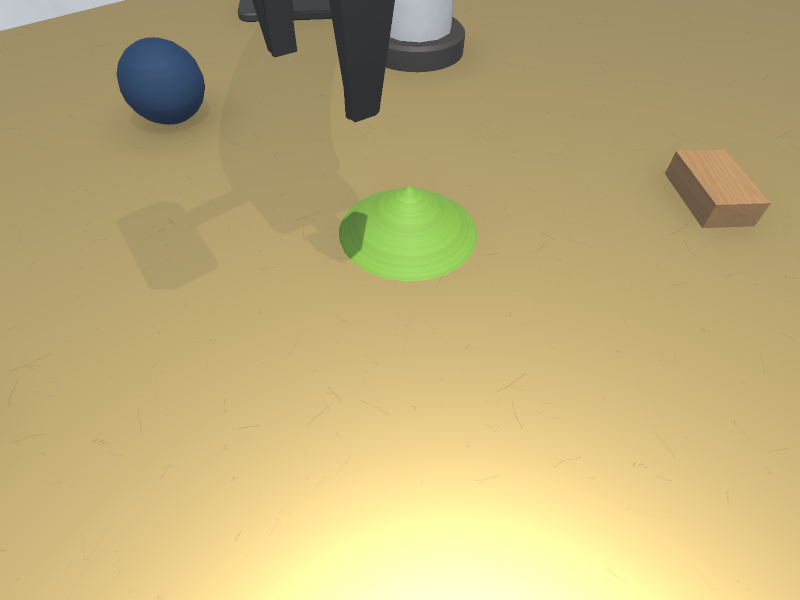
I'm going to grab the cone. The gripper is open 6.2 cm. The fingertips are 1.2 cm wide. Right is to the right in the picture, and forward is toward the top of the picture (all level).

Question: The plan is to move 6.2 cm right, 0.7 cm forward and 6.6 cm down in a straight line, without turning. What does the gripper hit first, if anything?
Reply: Nothing
